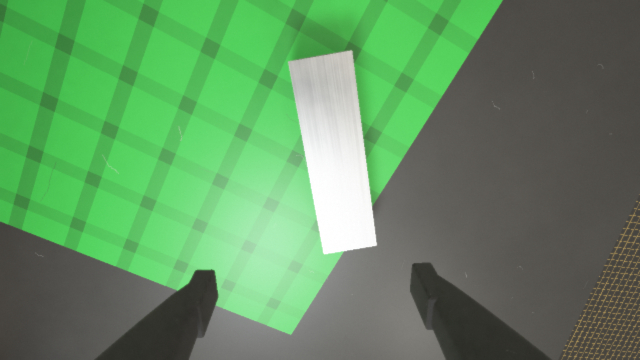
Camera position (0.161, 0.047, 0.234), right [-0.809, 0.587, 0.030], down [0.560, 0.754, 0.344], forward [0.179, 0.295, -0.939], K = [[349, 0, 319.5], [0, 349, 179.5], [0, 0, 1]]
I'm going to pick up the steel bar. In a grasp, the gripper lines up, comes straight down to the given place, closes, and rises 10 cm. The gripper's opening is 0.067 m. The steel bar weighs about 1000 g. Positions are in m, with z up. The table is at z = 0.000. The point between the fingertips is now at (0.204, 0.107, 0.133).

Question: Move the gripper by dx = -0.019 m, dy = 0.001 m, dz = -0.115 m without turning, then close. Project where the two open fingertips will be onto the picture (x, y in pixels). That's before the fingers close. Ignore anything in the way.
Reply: (284, 159) and (387, 156)

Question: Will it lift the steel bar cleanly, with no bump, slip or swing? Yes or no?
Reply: Yes

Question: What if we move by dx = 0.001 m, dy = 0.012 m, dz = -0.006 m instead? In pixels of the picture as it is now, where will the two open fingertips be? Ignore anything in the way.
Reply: (241, 295) and (420, 289)

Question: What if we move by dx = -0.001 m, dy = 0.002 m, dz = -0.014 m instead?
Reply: (231, 262) and (405, 256)

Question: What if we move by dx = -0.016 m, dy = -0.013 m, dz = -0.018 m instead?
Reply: (238, 209) and (415, 204)

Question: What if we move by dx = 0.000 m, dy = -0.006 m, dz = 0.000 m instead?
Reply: (206, 272) and (402, 266)

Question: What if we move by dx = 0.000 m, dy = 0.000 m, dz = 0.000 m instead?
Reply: (218, 284) and (411, 278)
